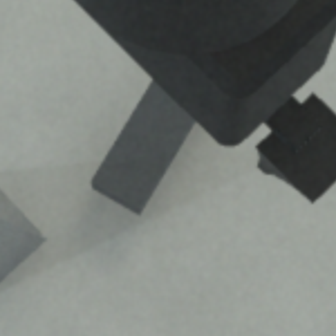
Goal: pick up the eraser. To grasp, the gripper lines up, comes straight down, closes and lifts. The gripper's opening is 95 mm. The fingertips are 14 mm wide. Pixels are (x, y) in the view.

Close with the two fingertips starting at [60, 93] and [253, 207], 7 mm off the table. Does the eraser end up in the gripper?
Yes.
